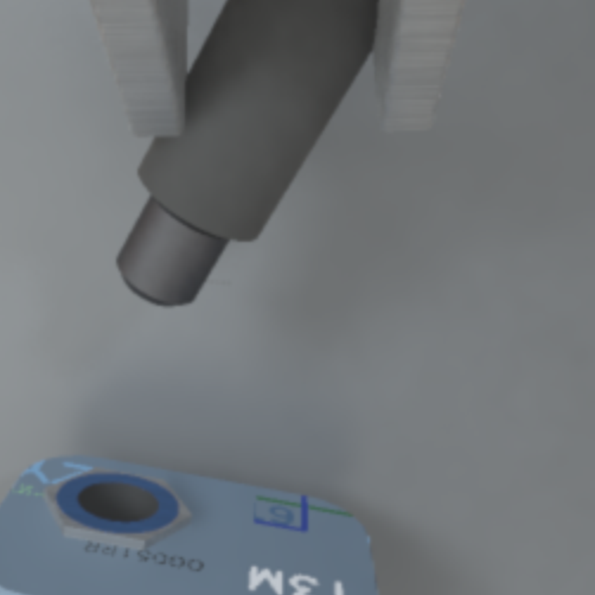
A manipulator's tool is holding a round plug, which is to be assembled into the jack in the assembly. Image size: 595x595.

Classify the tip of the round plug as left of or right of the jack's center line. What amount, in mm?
0.4 mm left
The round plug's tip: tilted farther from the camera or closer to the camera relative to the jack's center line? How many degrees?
13 degrees farther
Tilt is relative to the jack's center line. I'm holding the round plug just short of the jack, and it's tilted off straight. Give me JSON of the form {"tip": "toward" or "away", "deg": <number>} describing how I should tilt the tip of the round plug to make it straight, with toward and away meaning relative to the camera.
{"tip": "toward", "deg": 13}
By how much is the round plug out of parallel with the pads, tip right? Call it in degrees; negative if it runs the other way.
-32
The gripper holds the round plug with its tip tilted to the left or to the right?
The tip is tilted to the left.
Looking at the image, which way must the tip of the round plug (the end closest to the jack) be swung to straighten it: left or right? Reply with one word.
right
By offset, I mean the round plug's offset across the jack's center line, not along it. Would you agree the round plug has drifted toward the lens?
Yes
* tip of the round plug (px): (150, 287)
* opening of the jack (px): (118, 501)
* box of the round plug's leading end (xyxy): [122, 269, 178, 306]
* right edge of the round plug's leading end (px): (178, 300)
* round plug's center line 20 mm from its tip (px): (223, 160)
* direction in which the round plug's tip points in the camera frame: [-0.51, 0.77, 0.39]
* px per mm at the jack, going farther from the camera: 3.3
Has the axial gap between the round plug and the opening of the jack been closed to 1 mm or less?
no
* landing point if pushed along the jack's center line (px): (112, 518)
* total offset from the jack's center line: 5.2 mm
